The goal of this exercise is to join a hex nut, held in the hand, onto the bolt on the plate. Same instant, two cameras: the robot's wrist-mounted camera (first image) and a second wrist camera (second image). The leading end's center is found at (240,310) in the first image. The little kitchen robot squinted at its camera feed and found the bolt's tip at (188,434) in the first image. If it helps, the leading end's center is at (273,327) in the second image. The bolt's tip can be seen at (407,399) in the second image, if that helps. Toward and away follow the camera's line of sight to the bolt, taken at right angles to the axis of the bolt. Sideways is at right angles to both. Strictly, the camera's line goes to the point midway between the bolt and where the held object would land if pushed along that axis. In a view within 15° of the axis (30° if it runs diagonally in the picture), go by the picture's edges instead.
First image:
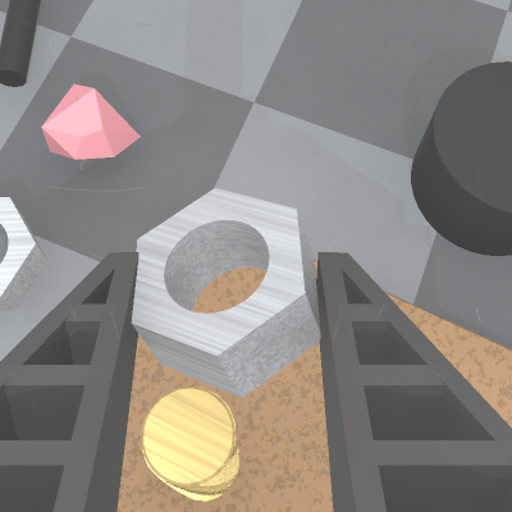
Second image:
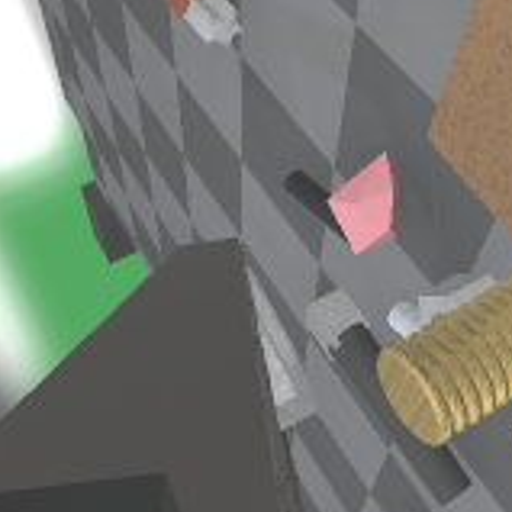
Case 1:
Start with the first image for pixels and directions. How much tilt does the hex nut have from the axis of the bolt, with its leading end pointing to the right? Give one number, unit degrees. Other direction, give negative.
15

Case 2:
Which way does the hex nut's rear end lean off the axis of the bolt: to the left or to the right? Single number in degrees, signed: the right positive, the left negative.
-15
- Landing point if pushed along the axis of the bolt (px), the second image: (333,295)
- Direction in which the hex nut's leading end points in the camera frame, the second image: [0.88, -0.47, -0.07]
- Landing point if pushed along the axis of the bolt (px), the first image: (240,327)

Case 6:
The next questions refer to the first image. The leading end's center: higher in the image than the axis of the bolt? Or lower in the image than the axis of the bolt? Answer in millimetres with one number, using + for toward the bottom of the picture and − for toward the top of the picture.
-17
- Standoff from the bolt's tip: 11 mm
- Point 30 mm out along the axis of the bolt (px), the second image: (229,507)

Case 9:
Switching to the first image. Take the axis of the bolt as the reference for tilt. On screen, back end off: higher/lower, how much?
Higher, 15°

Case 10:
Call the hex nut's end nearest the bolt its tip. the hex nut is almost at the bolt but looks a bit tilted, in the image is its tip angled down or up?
its tip is angled down.
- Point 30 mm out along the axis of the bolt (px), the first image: (172,407)

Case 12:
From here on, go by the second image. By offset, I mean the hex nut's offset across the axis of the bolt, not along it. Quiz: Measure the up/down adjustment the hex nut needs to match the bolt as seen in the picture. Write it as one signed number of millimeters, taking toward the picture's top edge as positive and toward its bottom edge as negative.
-19 mm

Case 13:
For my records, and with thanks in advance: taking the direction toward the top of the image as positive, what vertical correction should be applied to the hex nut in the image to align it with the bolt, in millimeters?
-19 mm
